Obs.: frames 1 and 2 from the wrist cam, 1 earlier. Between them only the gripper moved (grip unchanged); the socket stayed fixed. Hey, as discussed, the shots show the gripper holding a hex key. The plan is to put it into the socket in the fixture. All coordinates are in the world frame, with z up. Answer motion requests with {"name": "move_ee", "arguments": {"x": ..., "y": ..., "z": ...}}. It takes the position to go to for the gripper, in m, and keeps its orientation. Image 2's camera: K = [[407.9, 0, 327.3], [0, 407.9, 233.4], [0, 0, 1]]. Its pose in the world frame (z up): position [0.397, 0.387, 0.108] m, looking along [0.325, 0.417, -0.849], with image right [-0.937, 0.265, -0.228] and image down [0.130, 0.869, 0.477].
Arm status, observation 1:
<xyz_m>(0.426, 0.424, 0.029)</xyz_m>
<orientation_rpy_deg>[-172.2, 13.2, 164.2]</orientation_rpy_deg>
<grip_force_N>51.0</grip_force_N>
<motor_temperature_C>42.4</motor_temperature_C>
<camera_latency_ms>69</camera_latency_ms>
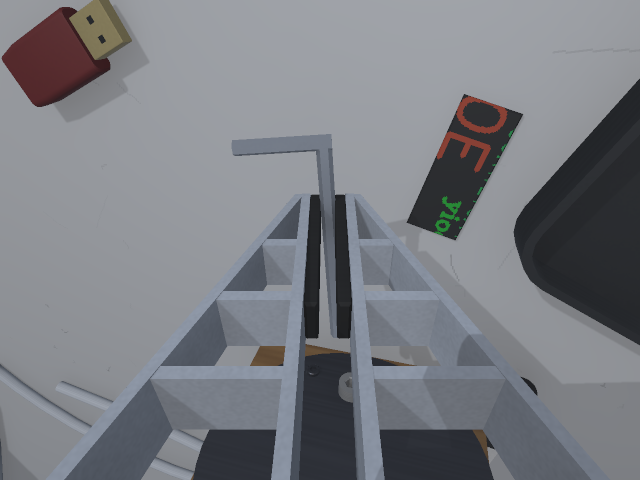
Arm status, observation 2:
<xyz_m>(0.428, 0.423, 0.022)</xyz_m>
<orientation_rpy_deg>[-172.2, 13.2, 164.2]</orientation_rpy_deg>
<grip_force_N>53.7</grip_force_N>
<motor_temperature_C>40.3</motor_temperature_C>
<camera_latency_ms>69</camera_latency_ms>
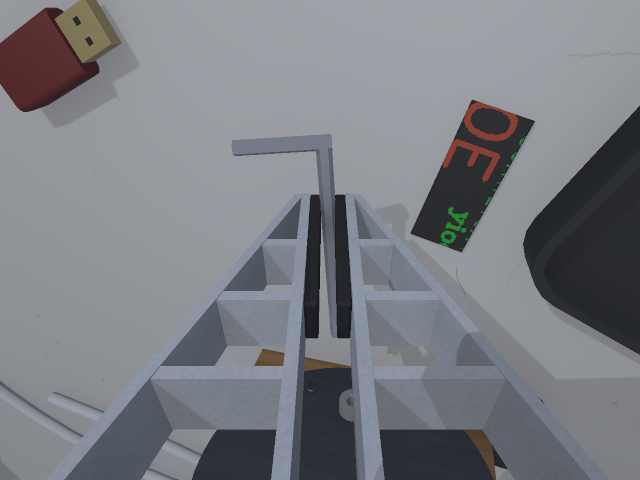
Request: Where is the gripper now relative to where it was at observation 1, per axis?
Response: (0.002, -0.001, -0.007)
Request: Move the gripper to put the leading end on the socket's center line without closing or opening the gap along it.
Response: {"name": "move_ee", "arguments": {"x": 0.422, "y": 0.425, "z": 0.022}}
